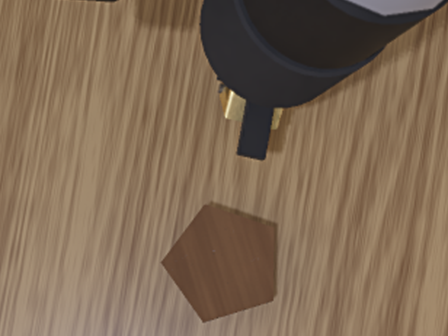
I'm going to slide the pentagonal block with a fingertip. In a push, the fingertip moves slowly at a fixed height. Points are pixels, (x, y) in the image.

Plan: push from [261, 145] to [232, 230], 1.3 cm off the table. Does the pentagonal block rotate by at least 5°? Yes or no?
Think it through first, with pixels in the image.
In the image, it goes mostly down.
The center of mass is at [223, 264].
The push's line passes through the center of mass.
Pushing down, through the center of mass, slides it with almost no turn.
Answer: No
